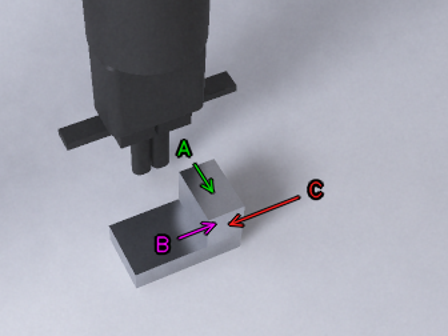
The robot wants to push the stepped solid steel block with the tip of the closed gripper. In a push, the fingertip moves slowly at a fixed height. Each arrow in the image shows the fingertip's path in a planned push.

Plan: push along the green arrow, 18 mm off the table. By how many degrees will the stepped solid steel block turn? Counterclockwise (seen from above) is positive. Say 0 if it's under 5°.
-11
